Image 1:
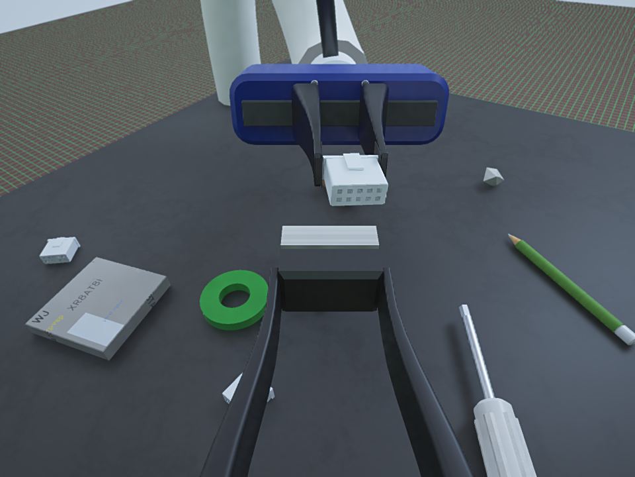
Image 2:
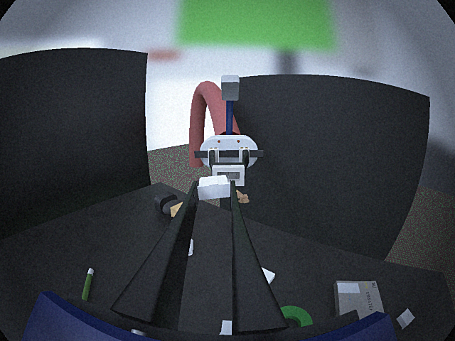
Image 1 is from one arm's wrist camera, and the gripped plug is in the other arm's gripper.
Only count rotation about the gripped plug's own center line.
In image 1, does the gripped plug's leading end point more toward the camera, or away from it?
Toward
